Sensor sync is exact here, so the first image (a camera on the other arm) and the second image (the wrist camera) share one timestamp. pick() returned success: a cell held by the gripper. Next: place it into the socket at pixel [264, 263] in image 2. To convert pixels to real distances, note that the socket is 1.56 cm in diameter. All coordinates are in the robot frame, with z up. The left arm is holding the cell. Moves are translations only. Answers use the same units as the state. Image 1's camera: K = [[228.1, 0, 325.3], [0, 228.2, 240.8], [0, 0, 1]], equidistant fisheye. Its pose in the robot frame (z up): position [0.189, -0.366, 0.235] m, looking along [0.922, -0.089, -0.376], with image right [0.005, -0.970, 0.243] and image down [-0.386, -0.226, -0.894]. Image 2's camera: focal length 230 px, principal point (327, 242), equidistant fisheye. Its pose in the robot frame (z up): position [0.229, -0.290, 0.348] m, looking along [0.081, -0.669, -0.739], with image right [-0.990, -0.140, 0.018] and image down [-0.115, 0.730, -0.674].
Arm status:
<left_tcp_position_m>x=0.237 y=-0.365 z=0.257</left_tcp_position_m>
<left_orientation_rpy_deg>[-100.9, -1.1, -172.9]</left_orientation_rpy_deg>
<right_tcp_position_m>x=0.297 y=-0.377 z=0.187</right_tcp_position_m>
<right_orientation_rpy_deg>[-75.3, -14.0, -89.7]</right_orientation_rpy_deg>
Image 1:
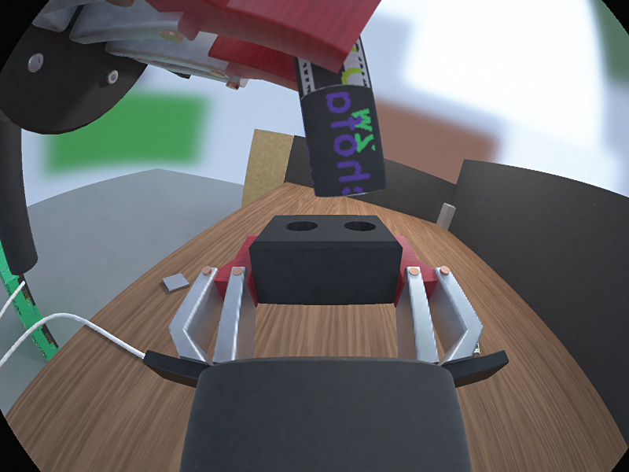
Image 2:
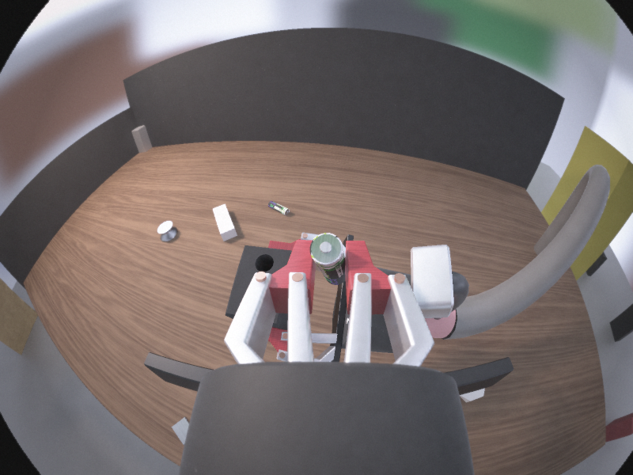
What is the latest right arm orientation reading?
[-75.3, -14.0, -89.7]
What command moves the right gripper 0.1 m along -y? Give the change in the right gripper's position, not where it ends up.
x=0.000 y=-0.100 z=0.000
